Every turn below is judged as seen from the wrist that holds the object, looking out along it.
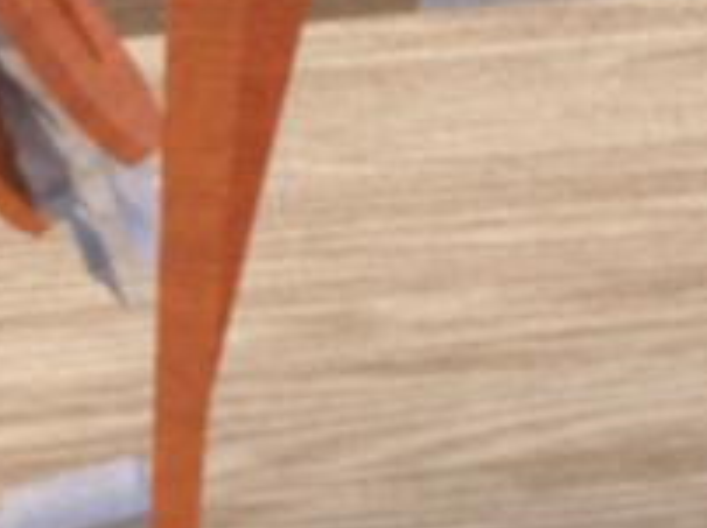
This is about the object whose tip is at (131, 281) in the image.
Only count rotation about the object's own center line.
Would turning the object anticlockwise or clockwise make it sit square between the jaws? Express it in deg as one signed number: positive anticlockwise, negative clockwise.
-7
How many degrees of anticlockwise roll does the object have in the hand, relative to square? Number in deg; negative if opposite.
+7
